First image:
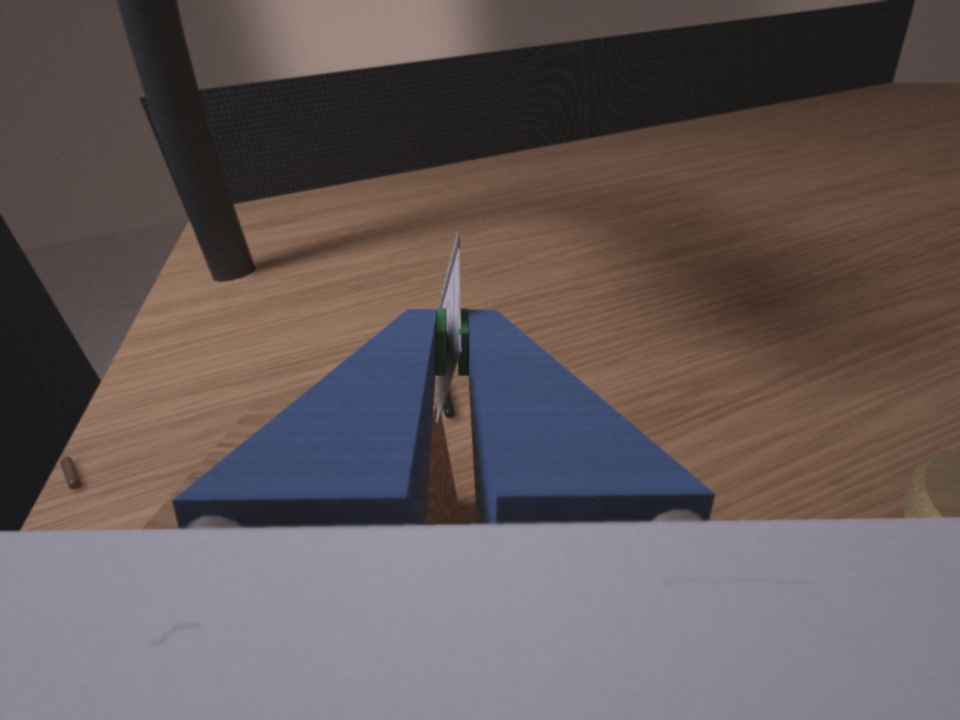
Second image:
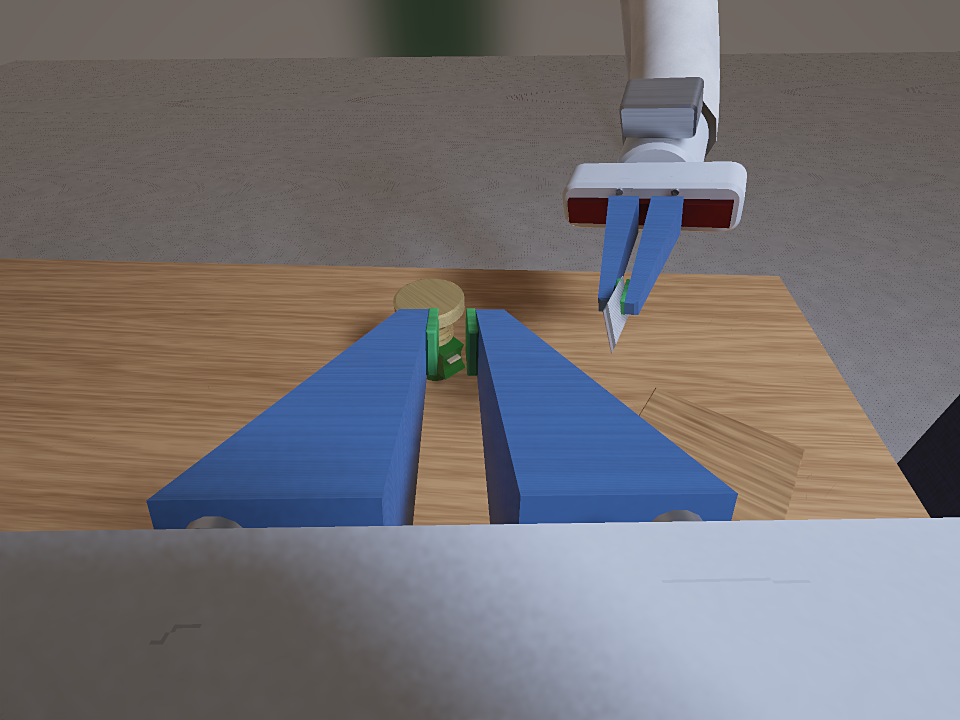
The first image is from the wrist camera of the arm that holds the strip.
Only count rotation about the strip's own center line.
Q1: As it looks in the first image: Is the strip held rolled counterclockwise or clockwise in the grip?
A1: clockwise
